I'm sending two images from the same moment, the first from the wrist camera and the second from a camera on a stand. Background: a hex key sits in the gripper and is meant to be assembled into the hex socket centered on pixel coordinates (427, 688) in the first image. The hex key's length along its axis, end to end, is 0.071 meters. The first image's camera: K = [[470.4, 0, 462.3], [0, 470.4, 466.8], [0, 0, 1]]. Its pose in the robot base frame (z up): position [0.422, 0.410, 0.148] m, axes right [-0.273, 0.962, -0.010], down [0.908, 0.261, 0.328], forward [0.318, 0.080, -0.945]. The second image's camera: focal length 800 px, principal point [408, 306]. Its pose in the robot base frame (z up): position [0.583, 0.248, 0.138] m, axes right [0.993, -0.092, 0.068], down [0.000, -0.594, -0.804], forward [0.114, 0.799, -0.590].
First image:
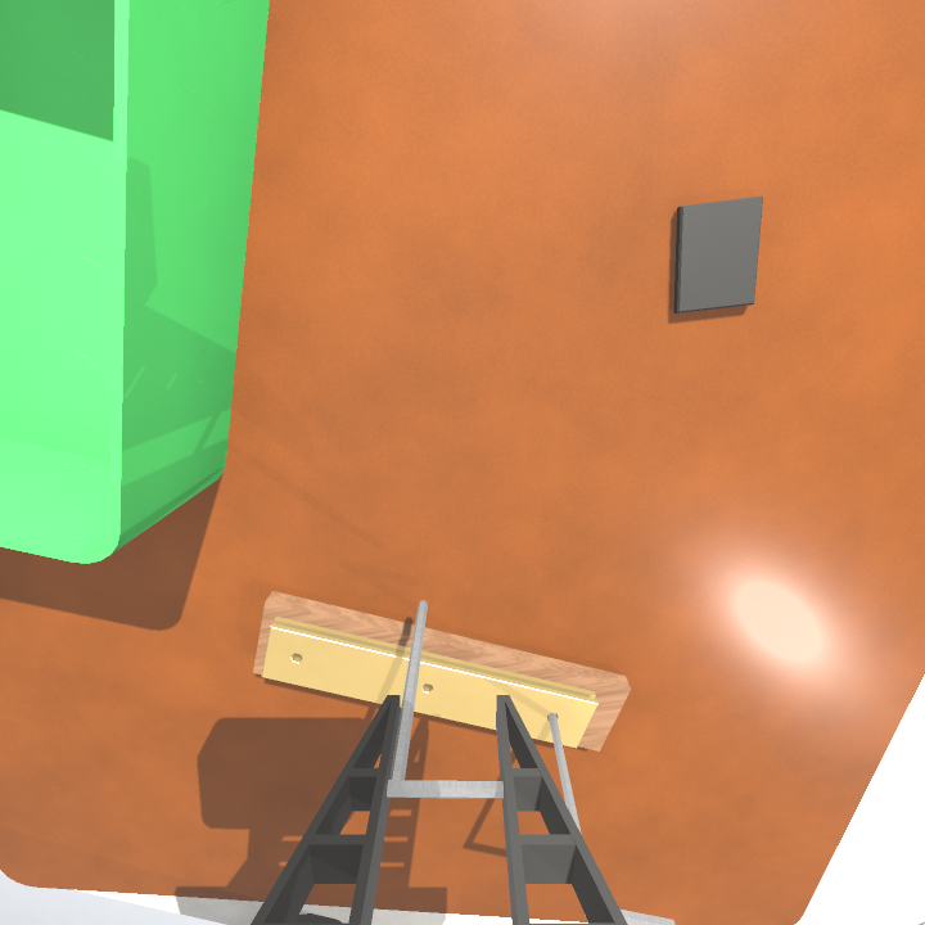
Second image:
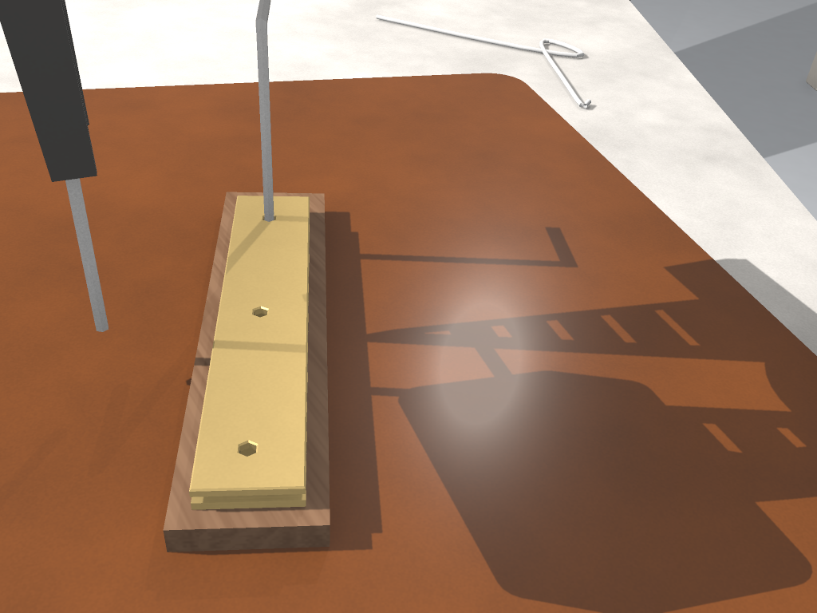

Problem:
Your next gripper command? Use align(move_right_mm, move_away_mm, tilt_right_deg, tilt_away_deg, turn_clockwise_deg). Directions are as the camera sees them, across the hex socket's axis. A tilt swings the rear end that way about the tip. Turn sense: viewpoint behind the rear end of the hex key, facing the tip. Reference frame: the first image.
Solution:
align(5.6, 42.0, 0, 0, 16)
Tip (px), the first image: [423, 603]
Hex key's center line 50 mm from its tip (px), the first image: [406, 717]
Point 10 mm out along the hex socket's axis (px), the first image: [425, 708]
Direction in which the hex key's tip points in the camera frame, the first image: [0.01, -0.33, 0.94]
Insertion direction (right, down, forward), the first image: [0.01, -0.33, 0.94]
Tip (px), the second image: [102, 328]
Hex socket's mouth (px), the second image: [260, 311]
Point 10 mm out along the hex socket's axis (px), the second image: [259, 282]
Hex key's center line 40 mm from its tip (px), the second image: [75, 195]
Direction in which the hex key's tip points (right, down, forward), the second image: [-0.07, 0.80, 0.59]
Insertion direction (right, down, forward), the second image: [-0.07, 0.80, 0.59]
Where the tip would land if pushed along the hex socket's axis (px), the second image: [104, 338]
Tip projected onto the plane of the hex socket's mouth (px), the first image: [424, 598]
